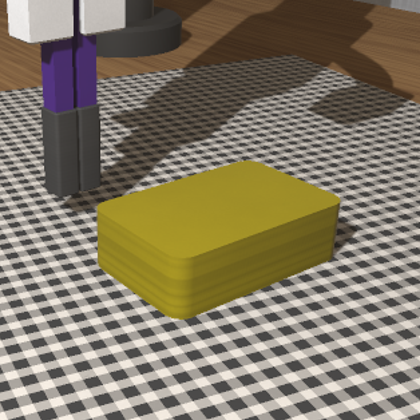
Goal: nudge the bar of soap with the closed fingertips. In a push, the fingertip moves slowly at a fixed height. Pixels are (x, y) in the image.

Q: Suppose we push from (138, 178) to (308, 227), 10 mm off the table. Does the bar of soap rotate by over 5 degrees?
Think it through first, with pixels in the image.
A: In the image, it goes mostly right.
The center of mass is at (217, 231).
The push's line passes above the center of mass.
Pushing right, above the center of mass, turns it clockwise.
Answer: Yes
